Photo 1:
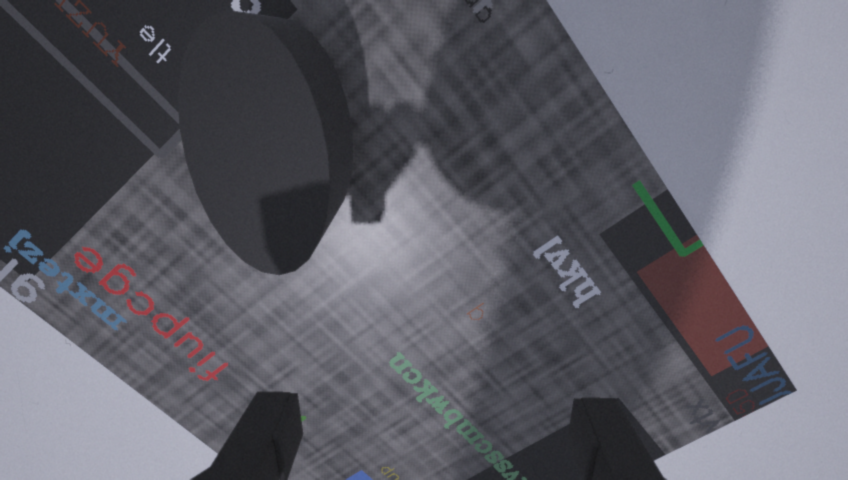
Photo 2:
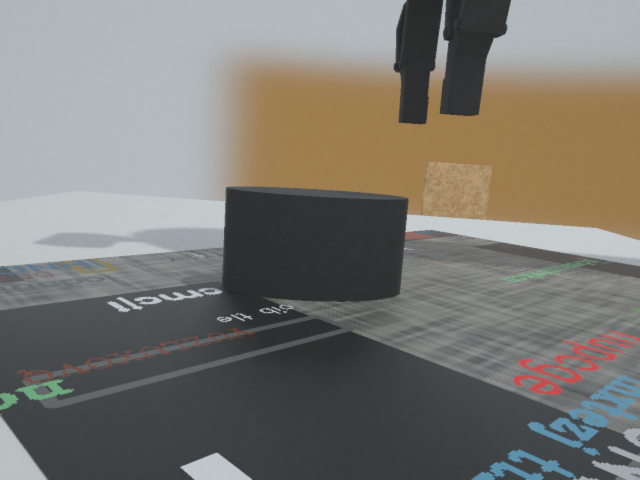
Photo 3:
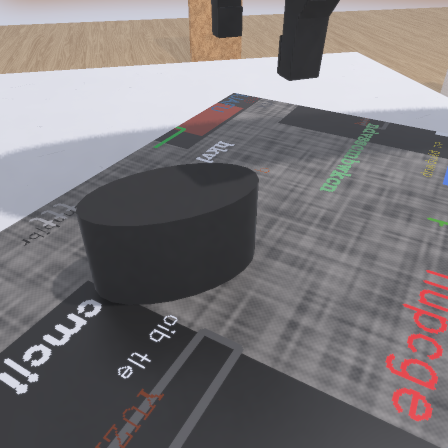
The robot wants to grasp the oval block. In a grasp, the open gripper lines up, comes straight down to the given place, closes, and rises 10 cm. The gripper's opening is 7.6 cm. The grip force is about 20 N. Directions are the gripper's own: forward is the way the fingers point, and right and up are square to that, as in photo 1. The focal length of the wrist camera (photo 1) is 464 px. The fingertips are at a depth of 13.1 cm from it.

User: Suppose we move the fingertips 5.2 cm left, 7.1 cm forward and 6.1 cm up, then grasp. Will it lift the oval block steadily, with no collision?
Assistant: Yes.
